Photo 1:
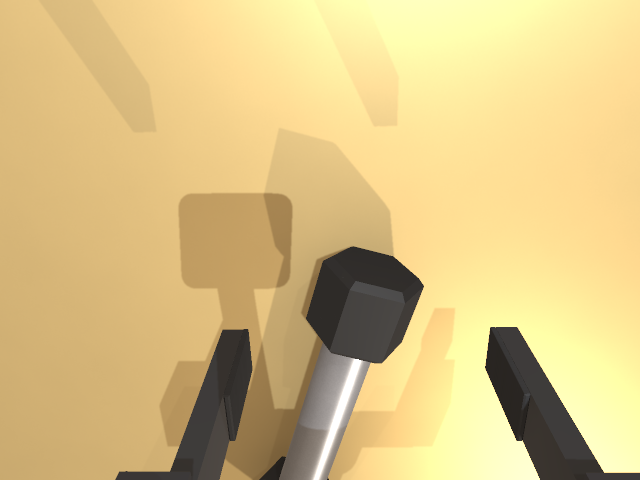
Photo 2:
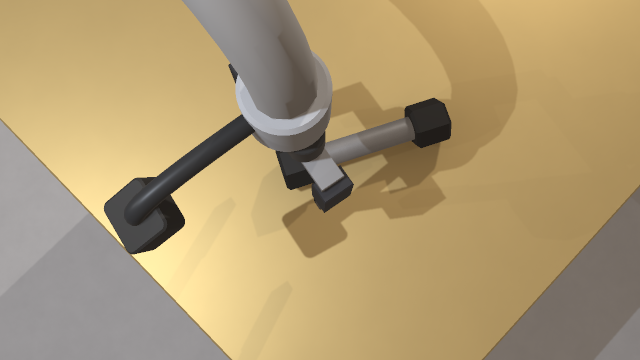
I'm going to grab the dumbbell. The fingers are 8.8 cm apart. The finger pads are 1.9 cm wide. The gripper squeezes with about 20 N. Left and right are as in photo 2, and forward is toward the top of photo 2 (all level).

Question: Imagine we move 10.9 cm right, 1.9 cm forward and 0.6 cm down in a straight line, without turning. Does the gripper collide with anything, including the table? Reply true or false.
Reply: false
